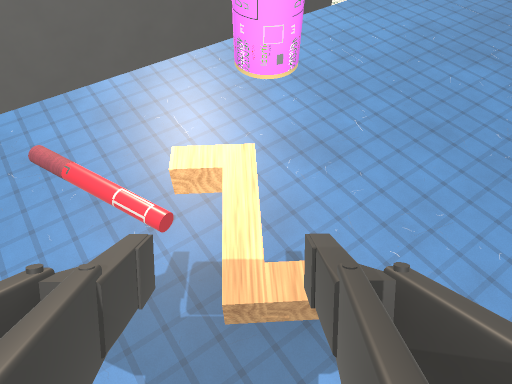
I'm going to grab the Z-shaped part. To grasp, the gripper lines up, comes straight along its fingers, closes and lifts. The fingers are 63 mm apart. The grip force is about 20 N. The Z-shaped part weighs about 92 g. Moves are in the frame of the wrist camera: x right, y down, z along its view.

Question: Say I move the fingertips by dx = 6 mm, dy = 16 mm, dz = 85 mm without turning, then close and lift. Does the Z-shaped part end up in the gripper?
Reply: No
